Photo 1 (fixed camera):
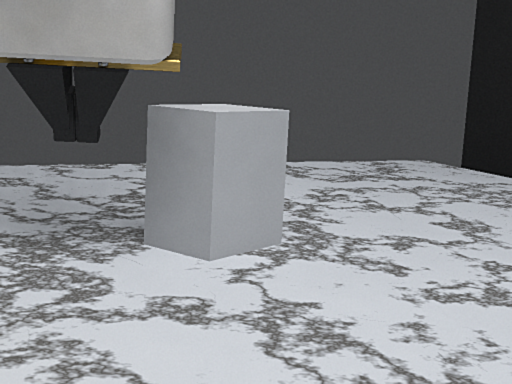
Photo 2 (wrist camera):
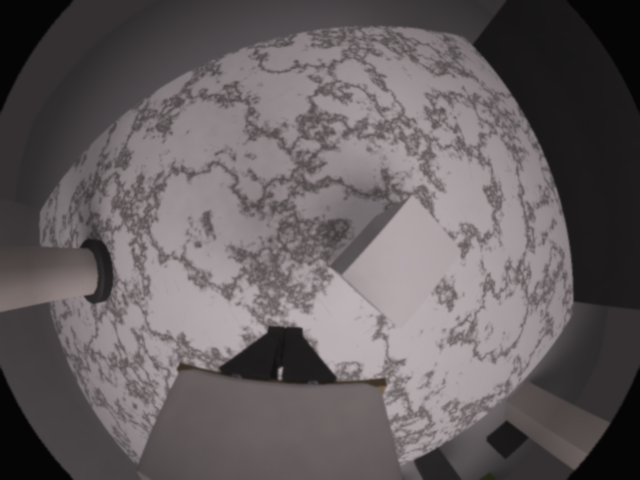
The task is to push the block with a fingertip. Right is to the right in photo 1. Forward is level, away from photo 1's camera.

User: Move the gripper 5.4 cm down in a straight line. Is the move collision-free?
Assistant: Yes.
